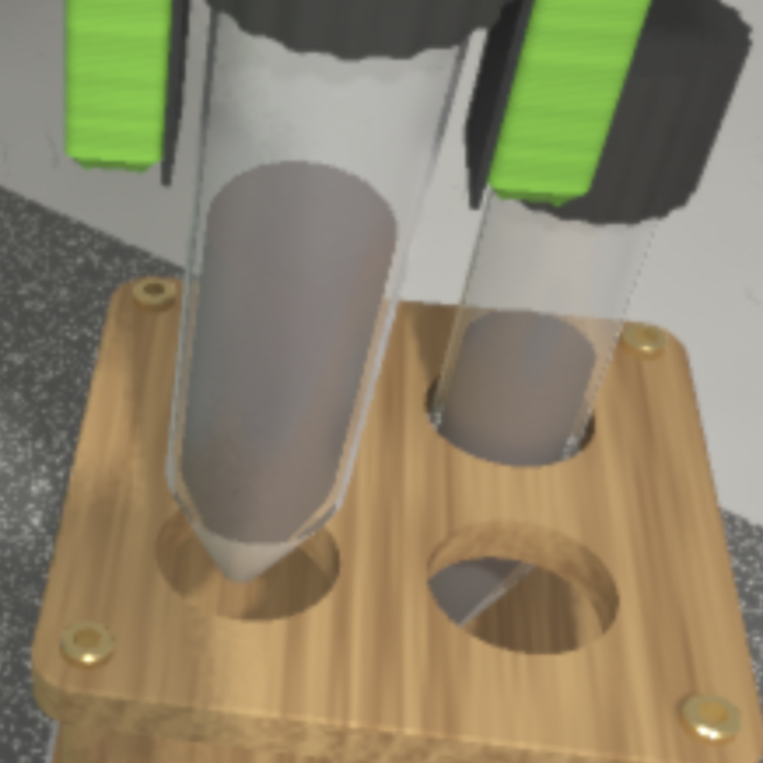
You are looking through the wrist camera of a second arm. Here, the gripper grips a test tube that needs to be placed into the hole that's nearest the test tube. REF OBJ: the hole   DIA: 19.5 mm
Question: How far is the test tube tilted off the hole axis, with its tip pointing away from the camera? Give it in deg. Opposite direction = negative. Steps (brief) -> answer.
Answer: If it were straight, the test tube would be seen about 46° from end-on
It's seen about 36° from end-on
Its upper end leans 46 - 36 = 10° nearer to the camera, so its tip points further from the camera
Answer: 10
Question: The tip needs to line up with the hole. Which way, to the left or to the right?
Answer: right
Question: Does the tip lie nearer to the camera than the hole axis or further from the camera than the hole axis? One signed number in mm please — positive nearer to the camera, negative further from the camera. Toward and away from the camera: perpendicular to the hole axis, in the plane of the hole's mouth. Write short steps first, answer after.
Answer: Tip at (239, 566), hole at (247, 553)
Gap along the axis ≈ 0.9 mm
Pushed straight in, it lands at (238, 572)
Its miss has a component of 19.4 px nearer to the camera
Scale that way ≈ 6.67 px/mm
Offset = 19.4 / 6.67 = 2.9 mm
Answer: 2.9
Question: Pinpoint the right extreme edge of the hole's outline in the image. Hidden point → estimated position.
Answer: (340, 566)
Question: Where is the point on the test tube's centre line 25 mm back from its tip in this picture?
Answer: (269, 403)
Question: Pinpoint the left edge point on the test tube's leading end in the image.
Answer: (218, 563)
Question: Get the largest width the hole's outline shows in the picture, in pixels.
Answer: 185
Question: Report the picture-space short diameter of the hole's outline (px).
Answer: 128
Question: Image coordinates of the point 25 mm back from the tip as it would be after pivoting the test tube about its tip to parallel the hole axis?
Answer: (267, 370)
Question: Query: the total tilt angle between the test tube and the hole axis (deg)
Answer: 10
